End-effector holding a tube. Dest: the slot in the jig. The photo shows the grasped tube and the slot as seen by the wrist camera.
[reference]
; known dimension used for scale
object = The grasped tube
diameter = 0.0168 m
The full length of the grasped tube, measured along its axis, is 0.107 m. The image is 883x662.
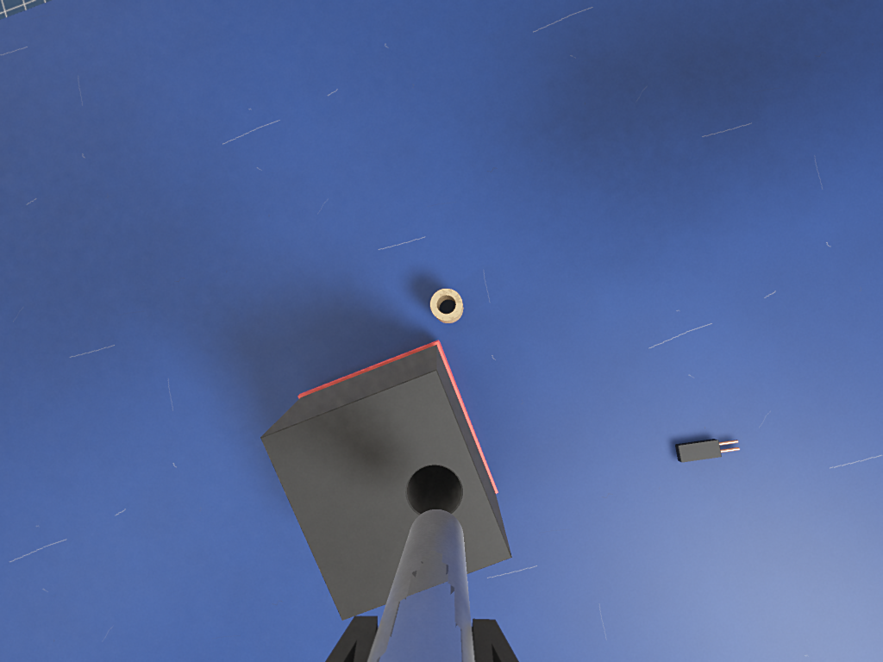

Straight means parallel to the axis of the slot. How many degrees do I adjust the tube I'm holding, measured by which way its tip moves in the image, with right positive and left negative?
-2°
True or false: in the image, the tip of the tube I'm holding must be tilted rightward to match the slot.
False
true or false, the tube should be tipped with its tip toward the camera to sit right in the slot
true
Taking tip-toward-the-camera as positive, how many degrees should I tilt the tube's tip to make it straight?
14 degrees
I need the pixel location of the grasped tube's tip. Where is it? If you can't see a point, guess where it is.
(436, 536)
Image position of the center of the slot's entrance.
(434, 491)
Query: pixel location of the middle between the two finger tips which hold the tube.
(424, 624)
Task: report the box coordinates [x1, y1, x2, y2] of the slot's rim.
[406, 465, 461, 518]
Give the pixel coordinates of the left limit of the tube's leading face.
(412, 536)
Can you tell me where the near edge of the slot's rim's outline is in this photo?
(434, 465)
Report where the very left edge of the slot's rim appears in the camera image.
(406, 491)
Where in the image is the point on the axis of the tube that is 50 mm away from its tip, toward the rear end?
(430, 591)
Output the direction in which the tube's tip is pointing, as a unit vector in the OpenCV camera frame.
[0.02, 0.13, 0.99]
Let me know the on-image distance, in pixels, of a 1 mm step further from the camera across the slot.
2.6
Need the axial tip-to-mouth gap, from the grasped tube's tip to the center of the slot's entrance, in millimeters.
33.6 mm
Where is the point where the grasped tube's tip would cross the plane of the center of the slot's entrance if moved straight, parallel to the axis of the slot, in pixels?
(436, 492)
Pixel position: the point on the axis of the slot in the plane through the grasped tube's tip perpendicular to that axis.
(433, 536)
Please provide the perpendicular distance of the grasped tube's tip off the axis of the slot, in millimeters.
0.8 mm
